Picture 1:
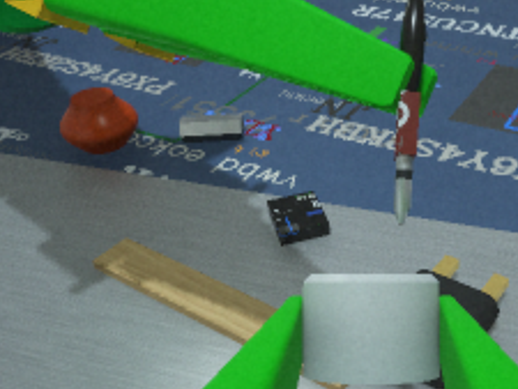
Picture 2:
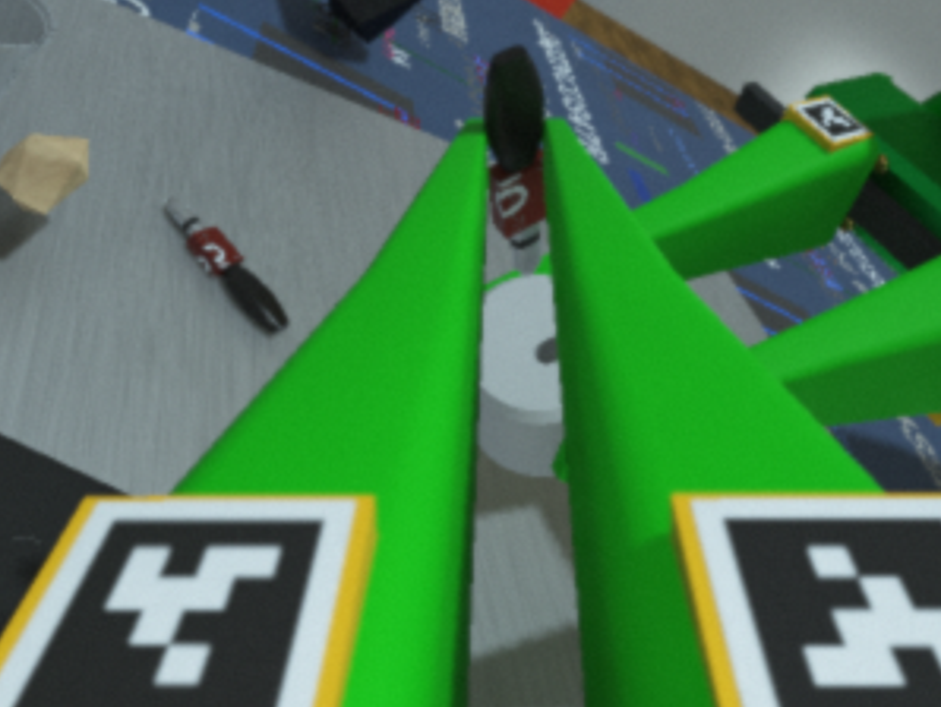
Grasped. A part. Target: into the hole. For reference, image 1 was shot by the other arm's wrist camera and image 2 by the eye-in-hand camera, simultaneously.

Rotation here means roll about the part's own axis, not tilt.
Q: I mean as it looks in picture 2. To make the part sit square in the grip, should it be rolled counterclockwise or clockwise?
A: Clockwise

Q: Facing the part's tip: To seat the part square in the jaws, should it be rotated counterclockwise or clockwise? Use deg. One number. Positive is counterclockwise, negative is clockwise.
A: 31

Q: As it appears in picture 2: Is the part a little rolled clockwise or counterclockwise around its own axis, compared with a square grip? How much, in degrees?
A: Counterclockwise, 31°
